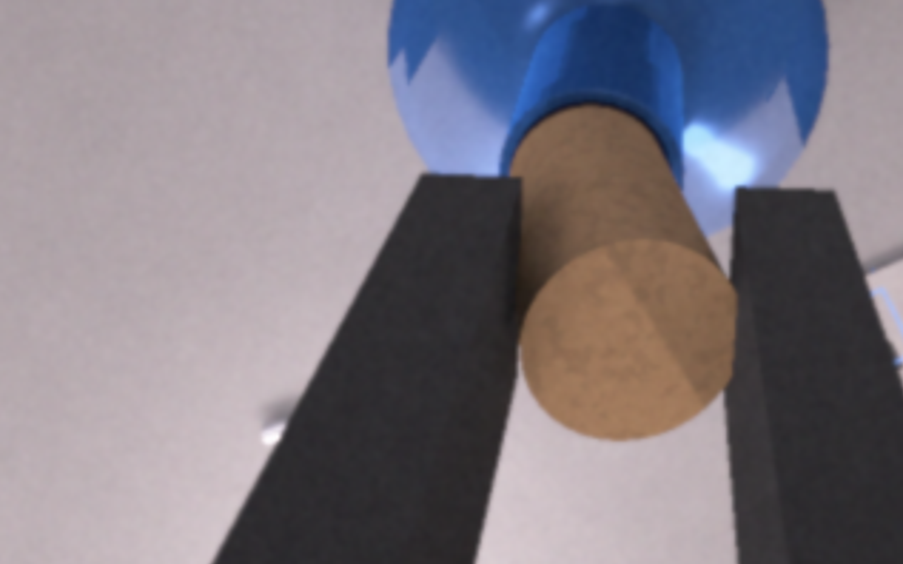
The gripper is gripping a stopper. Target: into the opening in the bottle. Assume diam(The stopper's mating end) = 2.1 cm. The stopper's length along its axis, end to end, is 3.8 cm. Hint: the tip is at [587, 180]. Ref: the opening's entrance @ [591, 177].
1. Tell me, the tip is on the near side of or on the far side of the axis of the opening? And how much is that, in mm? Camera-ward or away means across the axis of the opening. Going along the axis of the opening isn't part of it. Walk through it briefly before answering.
Tip at [587, 180], opening at [591, 177]
Gap along the axis ≈ 2.8 mm
Pushed straight in, it lands at [588, 170]
Its miss has a component of 5.9 px to the near side
Scale that way ≈ 7.17 px/mm
Offset = 5.9 / 7.17 = 0.8 mm
Answer: 0.8 mm to the near side

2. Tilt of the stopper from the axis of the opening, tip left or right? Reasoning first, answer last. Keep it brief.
Tip at [587, 180]
30 mm back along its center line: [621, 300]
If it were straight, that would be at [569, 299]
The difference has a component of 52.3 px right
At about 9.62 px/mm, that's 52.3 / 9.62 = 5.4 mm
Its rear end leans asin(5.4 / 30) = 10° that way, so its tip points left
Answer: left
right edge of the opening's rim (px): [672, 188]
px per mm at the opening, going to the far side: 7.2
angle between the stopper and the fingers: 11 degrees
